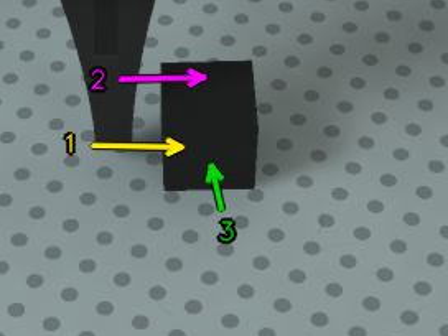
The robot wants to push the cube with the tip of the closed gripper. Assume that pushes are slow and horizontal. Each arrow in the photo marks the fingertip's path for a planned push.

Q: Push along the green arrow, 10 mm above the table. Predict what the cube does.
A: It slides along with almost no turn.
